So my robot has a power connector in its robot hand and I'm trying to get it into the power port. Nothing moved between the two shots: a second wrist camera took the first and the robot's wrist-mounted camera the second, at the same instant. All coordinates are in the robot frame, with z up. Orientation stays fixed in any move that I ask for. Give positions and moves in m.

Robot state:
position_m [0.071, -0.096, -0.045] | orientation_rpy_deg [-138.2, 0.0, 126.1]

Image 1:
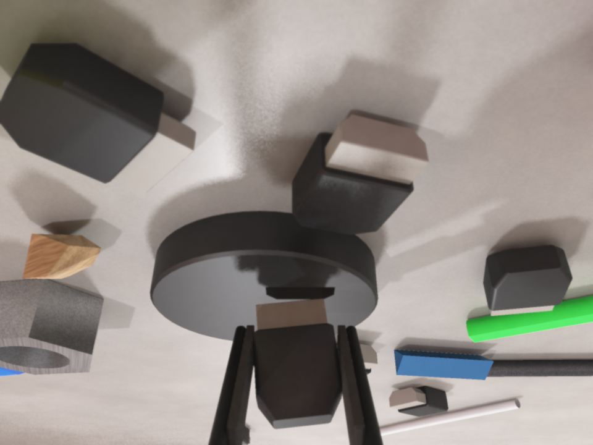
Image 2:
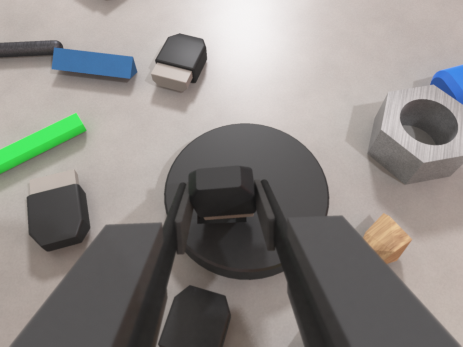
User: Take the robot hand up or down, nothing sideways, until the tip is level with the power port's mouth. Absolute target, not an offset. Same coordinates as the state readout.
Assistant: [0.071, -0.096, -0.050]
